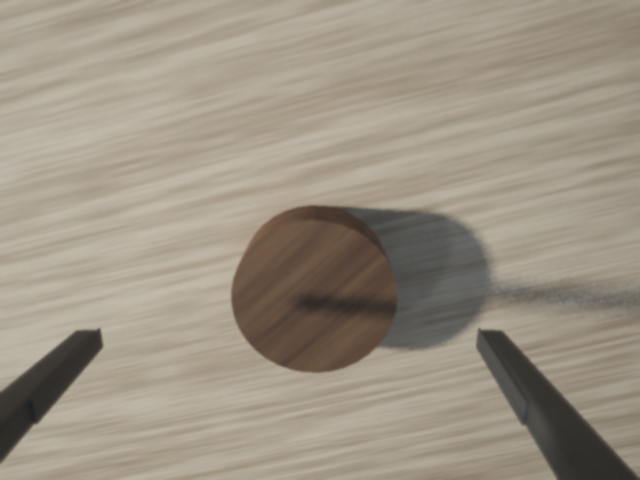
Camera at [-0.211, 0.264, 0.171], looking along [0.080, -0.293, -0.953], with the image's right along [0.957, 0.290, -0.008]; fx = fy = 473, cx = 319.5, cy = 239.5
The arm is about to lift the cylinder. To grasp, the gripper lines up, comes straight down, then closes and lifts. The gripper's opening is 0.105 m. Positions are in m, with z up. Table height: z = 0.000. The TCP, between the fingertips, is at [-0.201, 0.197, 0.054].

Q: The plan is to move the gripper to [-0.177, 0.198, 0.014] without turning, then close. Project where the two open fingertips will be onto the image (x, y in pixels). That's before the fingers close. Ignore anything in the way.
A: [216, 299] and [506, 299]

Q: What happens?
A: It's held firmly, and lifts cleanly.
